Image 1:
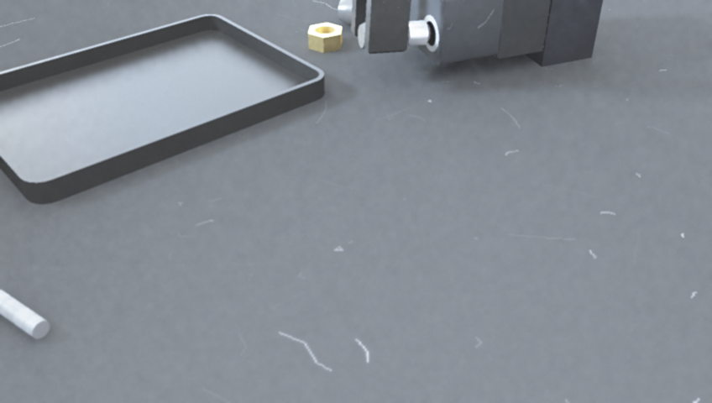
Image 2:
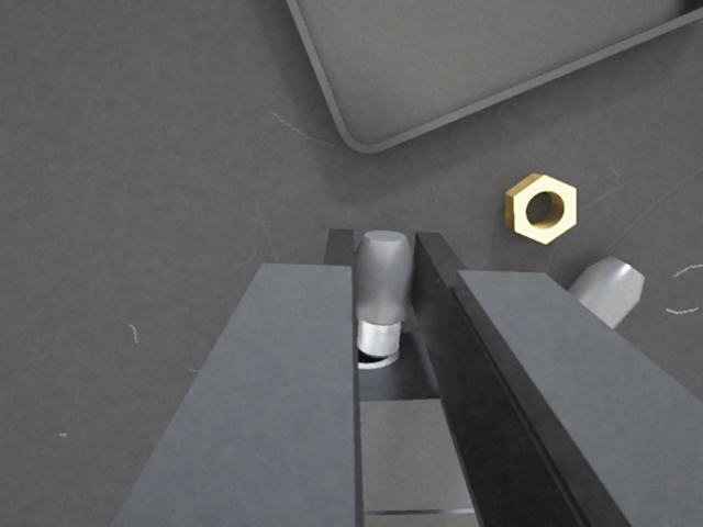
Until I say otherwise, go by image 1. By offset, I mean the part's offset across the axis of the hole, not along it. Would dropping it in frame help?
Yes
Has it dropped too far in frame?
No
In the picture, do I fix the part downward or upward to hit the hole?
Fix it downward in the picture.
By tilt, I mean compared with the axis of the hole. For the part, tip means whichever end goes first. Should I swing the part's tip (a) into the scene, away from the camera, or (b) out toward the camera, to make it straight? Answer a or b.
a
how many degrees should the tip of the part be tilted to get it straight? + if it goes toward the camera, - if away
-4°
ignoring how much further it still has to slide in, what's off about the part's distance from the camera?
it's too far
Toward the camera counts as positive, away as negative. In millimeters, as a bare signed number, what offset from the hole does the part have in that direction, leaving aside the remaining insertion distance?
-2.9
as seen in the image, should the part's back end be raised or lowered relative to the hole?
it should be lowered.
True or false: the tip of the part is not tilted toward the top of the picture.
True
